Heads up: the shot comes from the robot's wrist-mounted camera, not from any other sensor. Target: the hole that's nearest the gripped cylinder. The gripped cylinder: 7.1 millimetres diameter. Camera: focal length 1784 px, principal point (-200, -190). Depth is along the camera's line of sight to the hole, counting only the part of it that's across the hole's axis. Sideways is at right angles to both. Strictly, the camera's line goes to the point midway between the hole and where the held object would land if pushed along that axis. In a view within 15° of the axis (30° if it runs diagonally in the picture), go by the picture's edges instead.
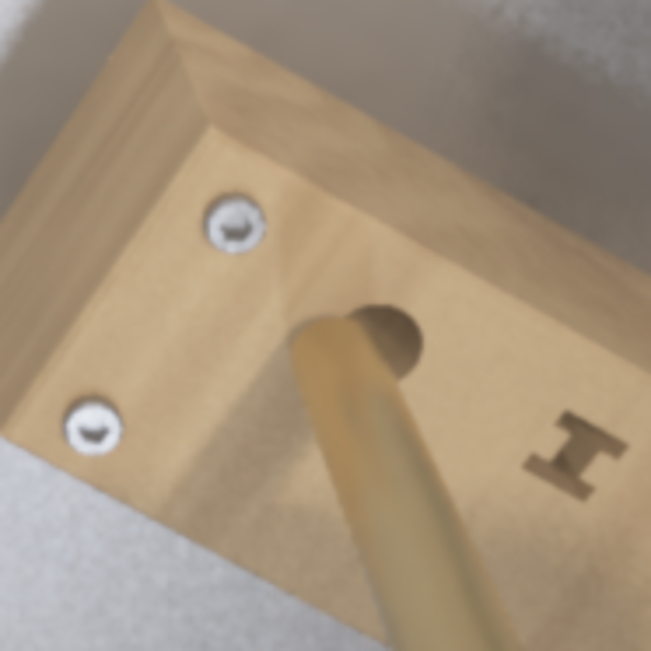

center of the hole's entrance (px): (376, 345)
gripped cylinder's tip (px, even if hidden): (334, 356)
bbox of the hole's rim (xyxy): [329, 304, 423, 387]
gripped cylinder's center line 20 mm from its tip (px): (391, 493)
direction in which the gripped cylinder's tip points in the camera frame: [0.10, -0.16, 0.98]
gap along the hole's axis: 2 mm
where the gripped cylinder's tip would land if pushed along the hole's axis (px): (329, 344)
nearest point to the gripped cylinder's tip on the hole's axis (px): (382, 356)
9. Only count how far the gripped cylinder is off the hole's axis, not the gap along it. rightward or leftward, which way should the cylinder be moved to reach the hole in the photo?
rightward
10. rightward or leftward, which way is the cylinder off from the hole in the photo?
leftward
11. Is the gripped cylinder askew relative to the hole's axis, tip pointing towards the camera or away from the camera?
away
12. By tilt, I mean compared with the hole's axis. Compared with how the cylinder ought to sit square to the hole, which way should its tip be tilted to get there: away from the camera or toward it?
Toward it
